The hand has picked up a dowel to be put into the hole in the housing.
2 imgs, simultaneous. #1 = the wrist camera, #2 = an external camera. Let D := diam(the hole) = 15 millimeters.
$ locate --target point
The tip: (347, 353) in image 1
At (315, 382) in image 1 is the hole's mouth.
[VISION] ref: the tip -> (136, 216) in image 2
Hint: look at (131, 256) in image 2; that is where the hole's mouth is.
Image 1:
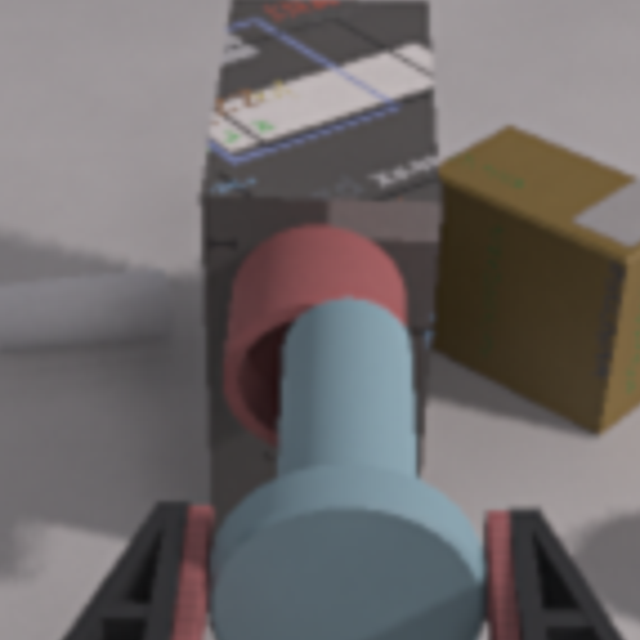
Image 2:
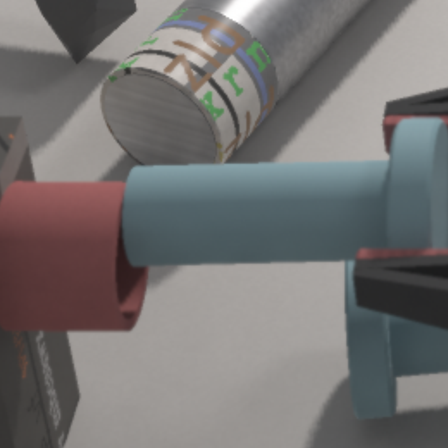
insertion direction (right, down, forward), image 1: [0.01, -0.66, 0.75]

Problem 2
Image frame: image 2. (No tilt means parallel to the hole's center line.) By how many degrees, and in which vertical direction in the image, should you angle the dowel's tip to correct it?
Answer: 2° up

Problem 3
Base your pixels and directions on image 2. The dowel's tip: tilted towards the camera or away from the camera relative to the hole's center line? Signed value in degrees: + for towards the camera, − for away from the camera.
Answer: -1

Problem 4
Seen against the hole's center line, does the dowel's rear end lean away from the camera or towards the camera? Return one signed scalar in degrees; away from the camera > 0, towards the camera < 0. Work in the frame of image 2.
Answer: -1
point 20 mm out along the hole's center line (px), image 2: (297, 258)
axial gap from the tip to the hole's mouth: 0.4 mm
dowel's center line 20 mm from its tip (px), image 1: (347, 479)
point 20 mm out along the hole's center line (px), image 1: (309, 515)
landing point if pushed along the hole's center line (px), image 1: (347, 350)
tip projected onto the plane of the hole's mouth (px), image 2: (133, 216)
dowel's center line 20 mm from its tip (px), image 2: (300, 212)

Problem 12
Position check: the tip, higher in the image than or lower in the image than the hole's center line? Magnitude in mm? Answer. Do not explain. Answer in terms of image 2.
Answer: 4.9 mm higher

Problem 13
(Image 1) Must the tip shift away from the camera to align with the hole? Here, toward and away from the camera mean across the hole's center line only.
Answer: yes

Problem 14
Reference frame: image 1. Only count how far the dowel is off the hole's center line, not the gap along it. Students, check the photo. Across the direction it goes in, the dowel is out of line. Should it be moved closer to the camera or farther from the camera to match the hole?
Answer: Farther
